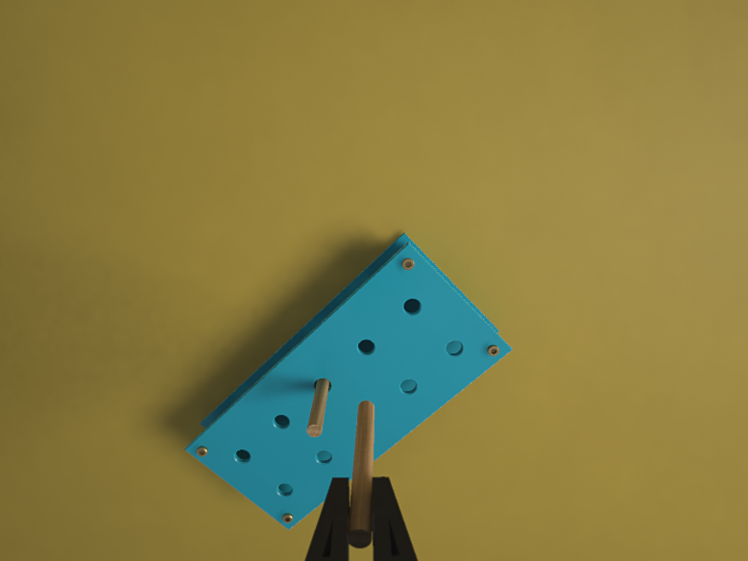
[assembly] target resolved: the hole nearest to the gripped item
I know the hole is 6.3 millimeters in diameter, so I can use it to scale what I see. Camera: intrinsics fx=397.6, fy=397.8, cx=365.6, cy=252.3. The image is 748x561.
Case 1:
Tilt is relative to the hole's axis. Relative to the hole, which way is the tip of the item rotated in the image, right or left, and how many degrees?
Right, 2 degrees
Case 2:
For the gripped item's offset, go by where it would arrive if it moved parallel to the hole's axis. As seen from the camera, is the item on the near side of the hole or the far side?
far
